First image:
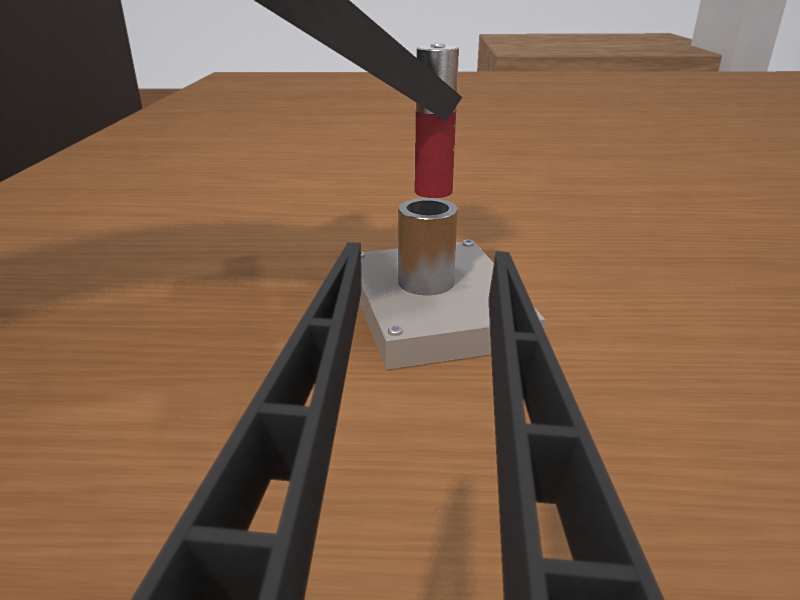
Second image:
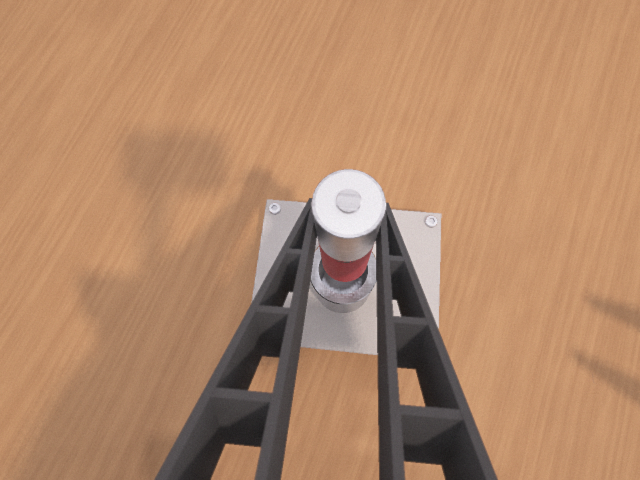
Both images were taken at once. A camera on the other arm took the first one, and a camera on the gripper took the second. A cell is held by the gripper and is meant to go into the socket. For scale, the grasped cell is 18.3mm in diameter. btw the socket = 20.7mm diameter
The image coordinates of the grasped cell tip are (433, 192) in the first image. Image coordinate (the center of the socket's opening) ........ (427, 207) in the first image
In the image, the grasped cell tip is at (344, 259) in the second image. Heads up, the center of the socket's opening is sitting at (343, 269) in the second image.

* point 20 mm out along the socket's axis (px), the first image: (428, 167)
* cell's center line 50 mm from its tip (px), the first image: (436, 83)
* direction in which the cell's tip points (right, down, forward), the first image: [0.01, 0.88, 0.48]
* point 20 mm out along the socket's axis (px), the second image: (343, 258)
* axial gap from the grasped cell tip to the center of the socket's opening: 7.6 mm
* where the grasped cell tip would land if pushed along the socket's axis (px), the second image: (344, 263)
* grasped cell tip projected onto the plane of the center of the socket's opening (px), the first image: (433, 207)
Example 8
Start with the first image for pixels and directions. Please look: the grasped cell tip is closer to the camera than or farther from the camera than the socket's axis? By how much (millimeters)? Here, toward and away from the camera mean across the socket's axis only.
farther, 0.5 mm
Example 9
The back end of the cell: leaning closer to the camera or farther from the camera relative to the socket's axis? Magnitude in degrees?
0 degrees
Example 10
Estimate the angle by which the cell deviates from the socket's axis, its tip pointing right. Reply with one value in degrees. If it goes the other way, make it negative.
0
